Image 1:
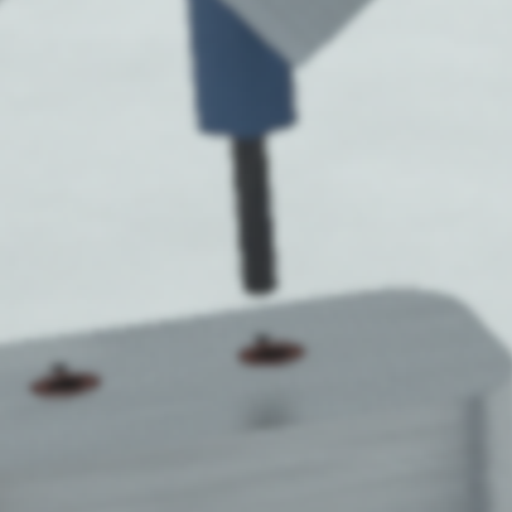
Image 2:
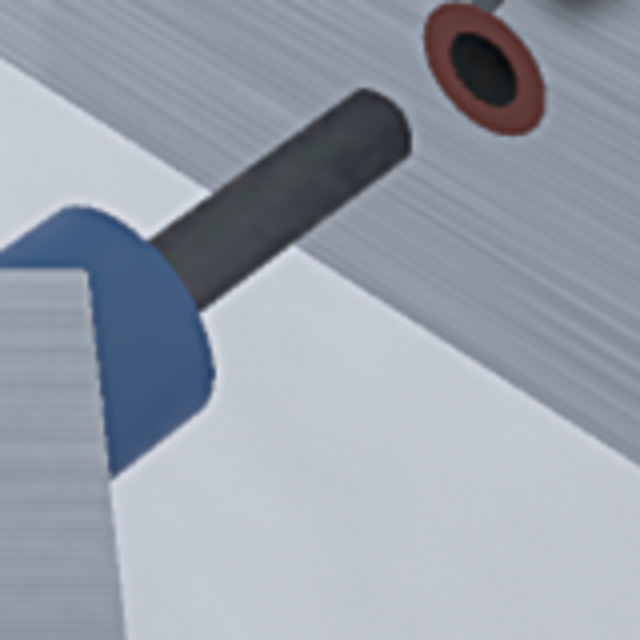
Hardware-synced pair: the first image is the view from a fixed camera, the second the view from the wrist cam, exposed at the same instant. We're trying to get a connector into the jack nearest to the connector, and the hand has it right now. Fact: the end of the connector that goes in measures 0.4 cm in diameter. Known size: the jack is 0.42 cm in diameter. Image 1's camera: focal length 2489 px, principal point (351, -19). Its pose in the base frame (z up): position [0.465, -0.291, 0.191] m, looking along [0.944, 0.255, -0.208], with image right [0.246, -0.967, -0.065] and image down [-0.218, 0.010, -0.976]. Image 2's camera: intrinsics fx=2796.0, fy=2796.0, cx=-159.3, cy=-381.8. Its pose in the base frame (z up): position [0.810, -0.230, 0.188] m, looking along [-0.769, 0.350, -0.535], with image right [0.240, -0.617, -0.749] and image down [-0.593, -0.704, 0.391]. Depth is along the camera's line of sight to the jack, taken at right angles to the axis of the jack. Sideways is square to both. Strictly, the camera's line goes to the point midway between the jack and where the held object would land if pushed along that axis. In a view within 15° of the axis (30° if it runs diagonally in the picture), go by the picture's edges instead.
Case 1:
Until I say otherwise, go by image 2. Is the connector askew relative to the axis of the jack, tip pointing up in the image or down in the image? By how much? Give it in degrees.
0.6° down
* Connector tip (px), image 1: (260, 292)
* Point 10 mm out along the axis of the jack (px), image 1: (264, 262)
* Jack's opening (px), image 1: (271, 354)
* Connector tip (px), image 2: (387, 119)
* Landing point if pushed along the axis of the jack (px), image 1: (265, 353)
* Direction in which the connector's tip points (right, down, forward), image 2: [0.75, -0.37, 0.55]
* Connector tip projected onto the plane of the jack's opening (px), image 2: (474, 54)
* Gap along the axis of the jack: 6.6 mm
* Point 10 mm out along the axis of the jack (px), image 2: (350, 170)
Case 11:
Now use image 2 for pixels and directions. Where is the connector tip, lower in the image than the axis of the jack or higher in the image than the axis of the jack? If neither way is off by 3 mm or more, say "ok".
ok
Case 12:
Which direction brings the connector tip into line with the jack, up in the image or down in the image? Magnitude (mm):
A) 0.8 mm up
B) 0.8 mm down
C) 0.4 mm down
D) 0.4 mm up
B
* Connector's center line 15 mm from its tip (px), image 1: (249, 152)
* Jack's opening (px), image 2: (483, 68)
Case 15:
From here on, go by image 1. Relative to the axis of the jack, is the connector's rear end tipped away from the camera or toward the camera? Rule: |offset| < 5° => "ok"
ok
